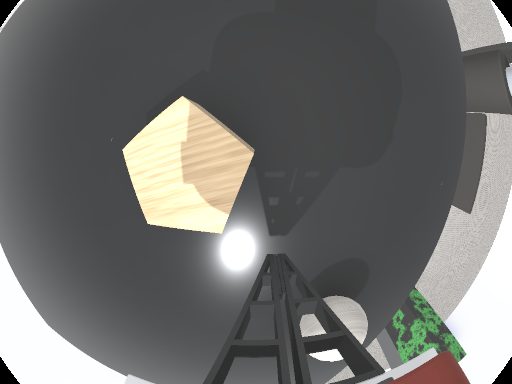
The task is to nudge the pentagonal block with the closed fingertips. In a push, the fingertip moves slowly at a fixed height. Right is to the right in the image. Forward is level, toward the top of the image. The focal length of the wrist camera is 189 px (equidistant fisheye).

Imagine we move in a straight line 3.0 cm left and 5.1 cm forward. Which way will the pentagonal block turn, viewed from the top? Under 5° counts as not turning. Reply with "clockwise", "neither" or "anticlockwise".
anticlockwise

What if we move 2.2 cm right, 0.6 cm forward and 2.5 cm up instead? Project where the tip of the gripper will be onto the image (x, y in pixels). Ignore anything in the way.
(328, 276)
